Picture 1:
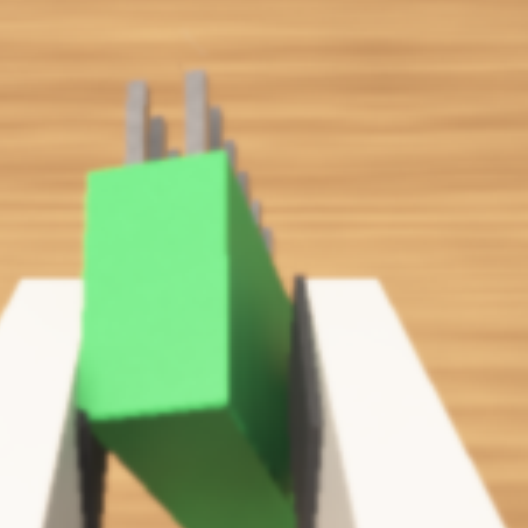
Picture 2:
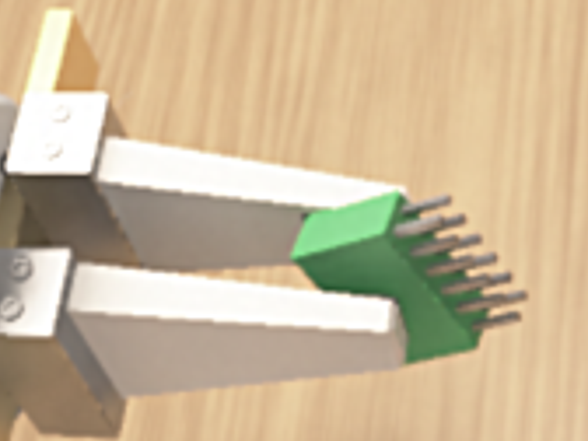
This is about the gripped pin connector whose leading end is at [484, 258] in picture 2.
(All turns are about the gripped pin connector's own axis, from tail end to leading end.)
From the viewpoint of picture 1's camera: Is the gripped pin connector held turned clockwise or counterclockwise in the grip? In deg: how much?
counterclockwise, 15 degrees
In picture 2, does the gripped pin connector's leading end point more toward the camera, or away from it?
toward
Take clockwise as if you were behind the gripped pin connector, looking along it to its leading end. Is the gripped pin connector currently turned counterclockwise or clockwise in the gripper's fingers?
counterclockwise
